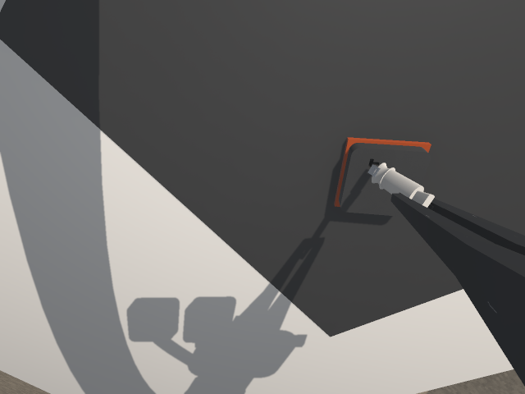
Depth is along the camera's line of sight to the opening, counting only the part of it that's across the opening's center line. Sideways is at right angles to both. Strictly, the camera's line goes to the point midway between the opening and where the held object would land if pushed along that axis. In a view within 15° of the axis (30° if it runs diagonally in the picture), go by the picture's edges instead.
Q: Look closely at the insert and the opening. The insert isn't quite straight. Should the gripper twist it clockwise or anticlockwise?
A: anticlockwise
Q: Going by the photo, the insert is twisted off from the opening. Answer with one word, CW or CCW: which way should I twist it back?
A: CCW
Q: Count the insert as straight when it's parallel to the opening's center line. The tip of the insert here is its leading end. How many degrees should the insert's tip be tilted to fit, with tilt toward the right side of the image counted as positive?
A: 13.1°
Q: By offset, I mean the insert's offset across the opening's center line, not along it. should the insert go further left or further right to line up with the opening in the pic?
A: further right
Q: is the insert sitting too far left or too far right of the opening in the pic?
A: too far left
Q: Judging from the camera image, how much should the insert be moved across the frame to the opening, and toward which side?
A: 2 mm toward the right
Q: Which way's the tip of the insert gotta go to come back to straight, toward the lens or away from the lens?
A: Toward
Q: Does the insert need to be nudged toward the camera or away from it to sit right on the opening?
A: Toward it
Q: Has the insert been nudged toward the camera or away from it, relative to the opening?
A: Away from it
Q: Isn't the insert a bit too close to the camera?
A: No
